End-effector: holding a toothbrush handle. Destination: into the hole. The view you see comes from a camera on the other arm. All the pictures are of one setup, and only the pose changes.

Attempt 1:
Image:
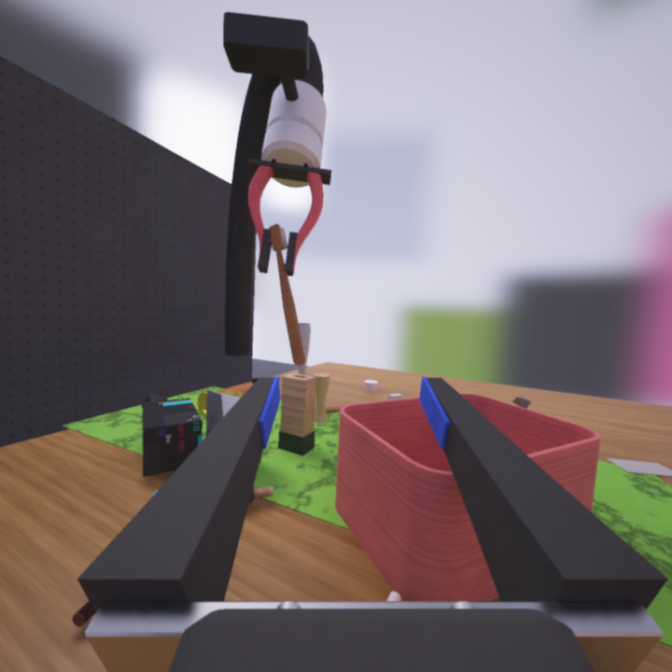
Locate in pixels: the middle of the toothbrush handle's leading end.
(299,364)

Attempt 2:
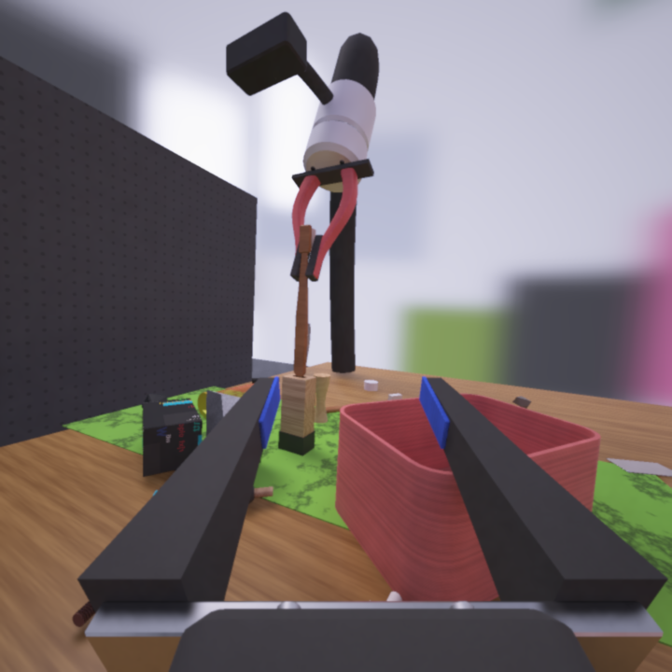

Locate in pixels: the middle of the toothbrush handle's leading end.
(299,375)

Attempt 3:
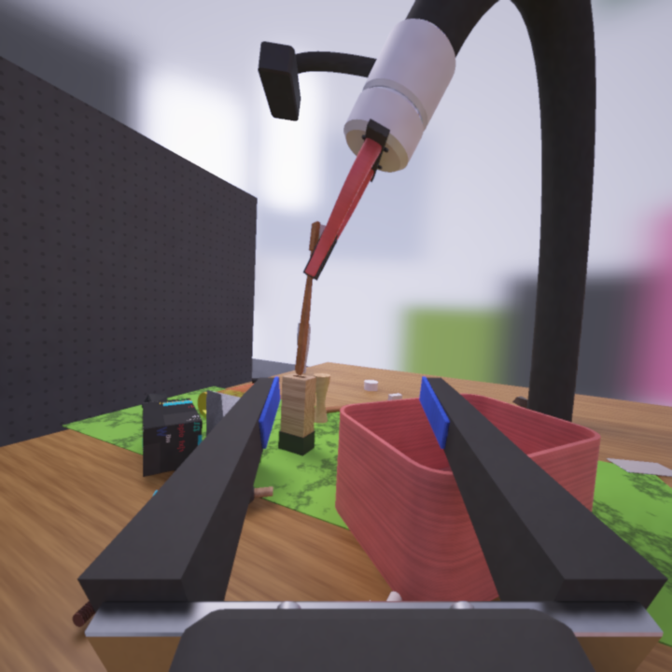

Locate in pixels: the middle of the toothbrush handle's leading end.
(298,374)

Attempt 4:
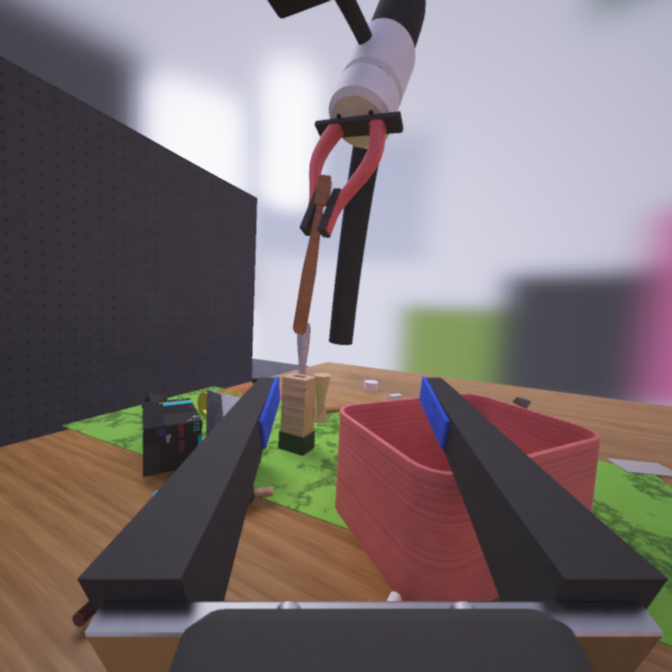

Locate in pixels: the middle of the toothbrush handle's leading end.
(298,333)

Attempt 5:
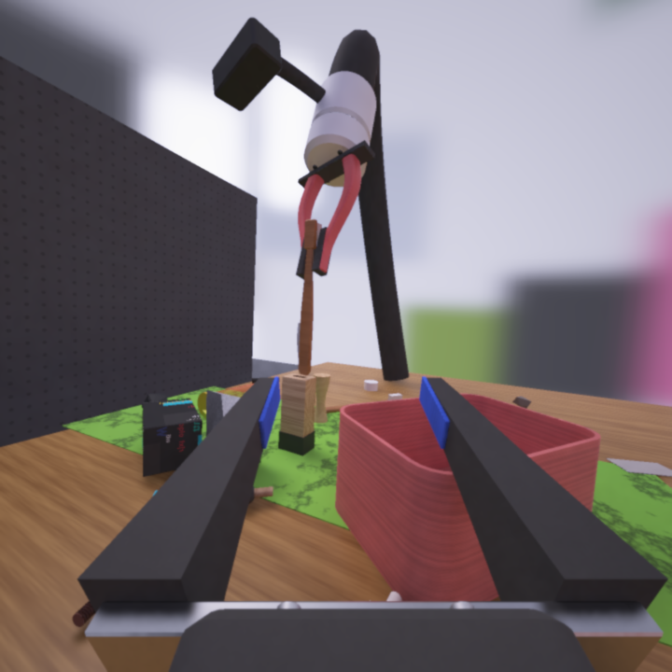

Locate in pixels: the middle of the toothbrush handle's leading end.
(304,374)

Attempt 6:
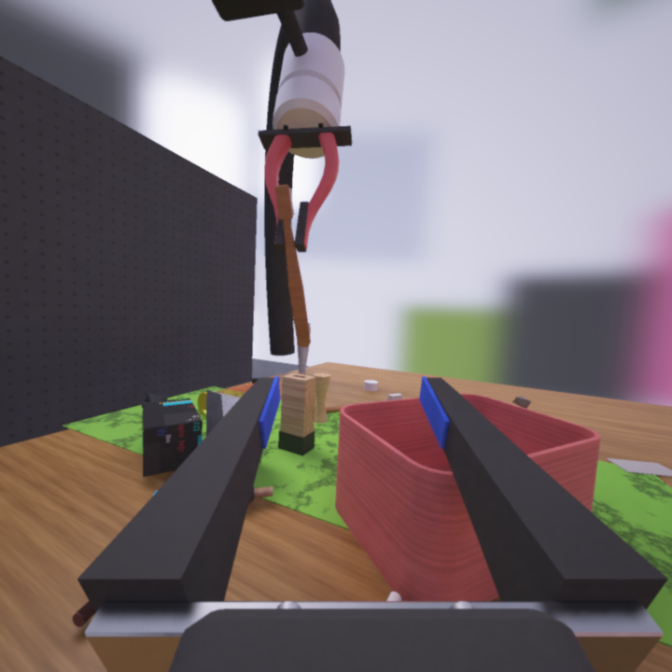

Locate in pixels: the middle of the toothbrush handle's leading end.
(304,346)

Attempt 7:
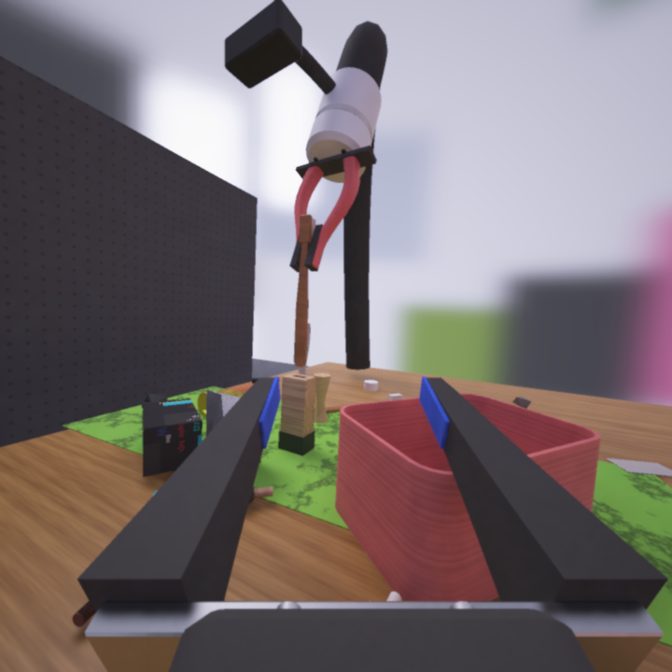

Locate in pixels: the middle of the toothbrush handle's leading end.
(299,366)

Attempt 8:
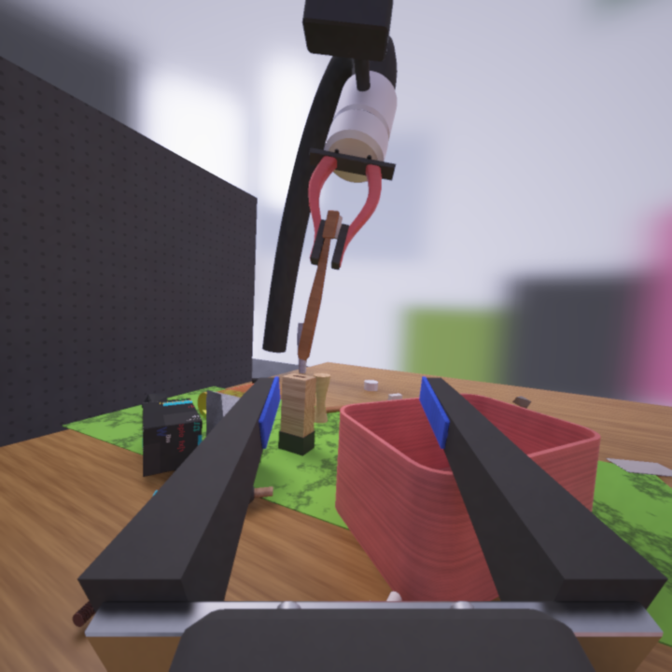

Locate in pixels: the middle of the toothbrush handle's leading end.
(302,359)
